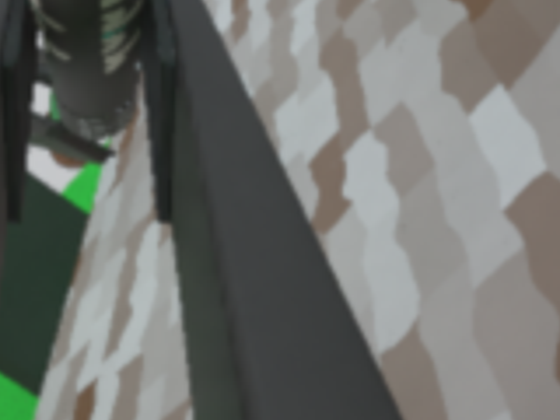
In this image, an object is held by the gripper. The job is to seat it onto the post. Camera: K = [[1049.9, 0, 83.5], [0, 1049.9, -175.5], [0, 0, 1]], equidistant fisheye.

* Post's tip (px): (68, 100)
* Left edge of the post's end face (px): (48, 100)
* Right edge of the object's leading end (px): (137, 100)
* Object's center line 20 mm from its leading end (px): (94, 68)
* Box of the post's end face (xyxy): [48, 80, 89, 121]
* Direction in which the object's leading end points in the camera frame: [0.03, 0.46, 0.89]
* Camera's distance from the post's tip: 16.5 cm
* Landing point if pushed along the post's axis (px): (96, 102)
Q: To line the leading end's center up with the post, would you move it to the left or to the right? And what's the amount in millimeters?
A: Left, 4.3 mm
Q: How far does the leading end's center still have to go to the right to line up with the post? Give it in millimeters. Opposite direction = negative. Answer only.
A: -4.3
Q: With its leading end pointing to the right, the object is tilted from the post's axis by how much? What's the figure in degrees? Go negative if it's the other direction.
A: 2
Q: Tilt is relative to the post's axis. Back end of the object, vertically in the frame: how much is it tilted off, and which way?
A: 7°, up
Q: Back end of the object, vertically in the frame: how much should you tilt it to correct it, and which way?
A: 7°, down
